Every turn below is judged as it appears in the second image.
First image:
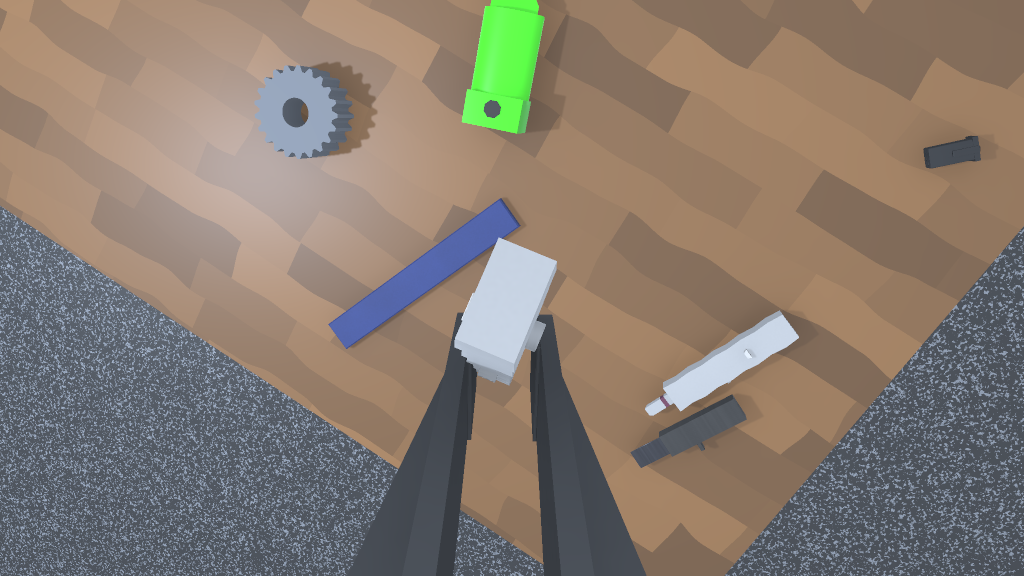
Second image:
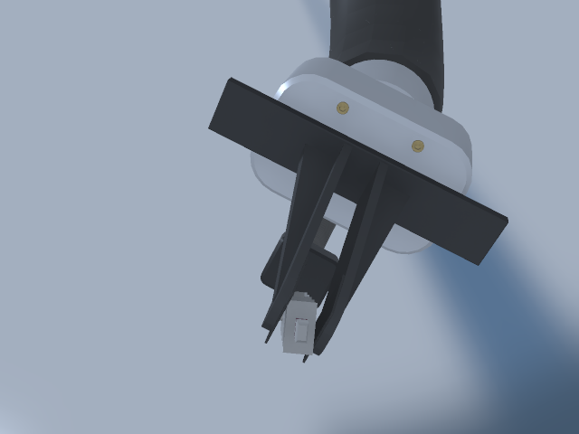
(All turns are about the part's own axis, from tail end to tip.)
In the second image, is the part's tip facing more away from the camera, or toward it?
Toward
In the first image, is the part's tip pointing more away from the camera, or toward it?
Away
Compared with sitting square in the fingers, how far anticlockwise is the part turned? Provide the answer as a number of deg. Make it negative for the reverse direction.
21
